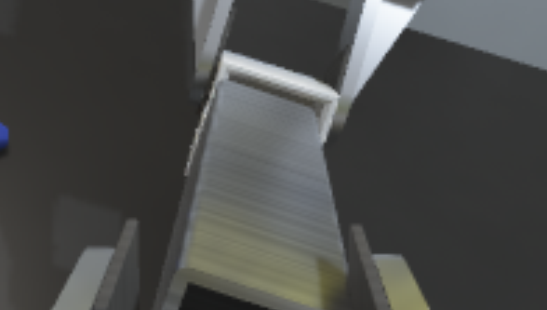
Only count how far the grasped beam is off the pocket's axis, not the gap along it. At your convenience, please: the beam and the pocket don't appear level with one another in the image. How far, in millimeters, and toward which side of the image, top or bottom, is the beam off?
Toward the top, 2.7 mm

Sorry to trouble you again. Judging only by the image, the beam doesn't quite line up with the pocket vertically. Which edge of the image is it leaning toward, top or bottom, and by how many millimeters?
Top, 2.7 mm

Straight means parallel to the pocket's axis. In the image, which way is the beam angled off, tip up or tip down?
Tip up

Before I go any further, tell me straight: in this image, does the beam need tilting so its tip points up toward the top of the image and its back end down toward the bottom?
No

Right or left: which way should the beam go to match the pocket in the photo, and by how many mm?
Right, 2.7 mm

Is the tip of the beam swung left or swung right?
It's swung right.
